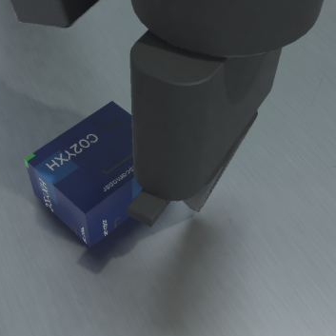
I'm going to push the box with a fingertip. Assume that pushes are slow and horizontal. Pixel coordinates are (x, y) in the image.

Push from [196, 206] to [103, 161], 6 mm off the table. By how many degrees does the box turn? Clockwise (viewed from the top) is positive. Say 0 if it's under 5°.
-35
